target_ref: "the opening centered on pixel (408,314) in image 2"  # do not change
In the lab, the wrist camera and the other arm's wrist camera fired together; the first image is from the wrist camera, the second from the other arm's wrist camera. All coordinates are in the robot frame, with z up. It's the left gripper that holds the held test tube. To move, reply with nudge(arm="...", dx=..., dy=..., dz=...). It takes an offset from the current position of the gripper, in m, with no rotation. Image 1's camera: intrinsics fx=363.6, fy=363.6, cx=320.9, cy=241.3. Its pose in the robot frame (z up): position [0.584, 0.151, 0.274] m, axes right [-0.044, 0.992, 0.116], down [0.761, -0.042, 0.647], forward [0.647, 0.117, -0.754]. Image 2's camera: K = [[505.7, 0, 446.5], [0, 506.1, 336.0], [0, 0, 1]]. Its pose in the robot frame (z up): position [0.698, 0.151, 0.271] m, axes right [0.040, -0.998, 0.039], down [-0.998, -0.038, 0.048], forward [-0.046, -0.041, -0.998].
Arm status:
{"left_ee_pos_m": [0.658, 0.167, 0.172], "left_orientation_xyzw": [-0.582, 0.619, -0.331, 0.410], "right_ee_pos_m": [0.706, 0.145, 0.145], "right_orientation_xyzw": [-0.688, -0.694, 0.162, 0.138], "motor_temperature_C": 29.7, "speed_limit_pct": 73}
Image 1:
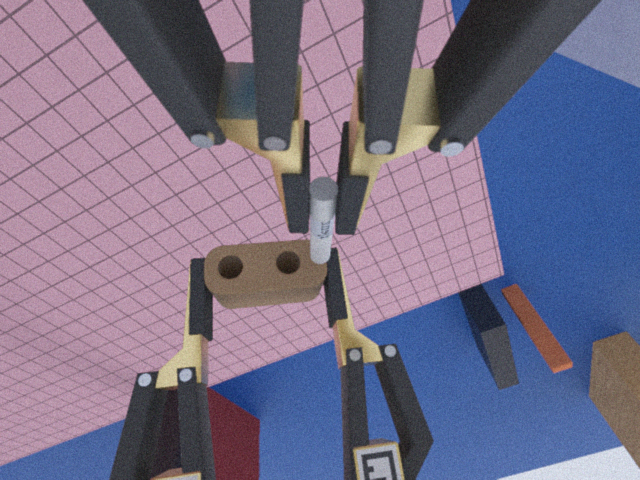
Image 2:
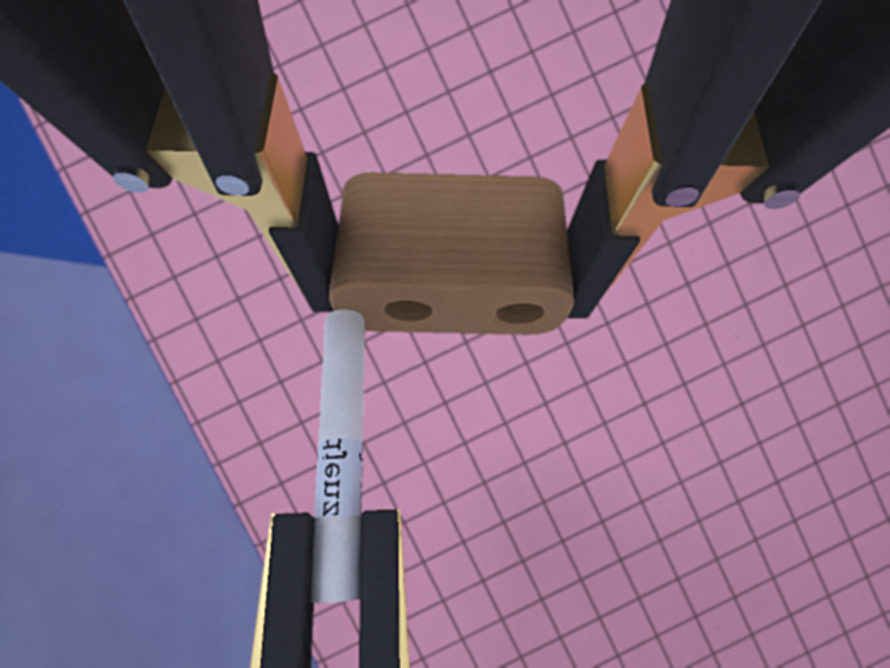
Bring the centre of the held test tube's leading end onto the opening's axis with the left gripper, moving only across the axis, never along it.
nudge(arm="left", dx=0.001, dy=-0.014, dz=0.002)
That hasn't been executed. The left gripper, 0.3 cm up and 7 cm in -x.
nudge(arm="left", dx=-0.070, dy=0.000, dz=0.003)
